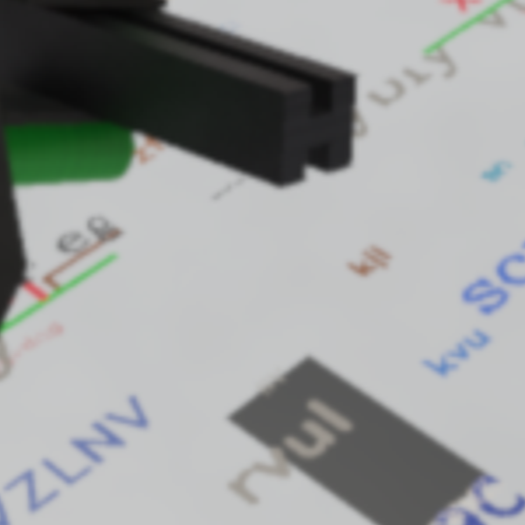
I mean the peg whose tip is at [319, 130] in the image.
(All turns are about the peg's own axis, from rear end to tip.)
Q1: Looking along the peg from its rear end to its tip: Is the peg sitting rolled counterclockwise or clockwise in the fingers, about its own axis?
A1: clockwise
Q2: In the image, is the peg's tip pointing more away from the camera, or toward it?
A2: toward
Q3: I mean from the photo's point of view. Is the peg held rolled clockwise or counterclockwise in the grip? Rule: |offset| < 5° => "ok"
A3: counterclockwise
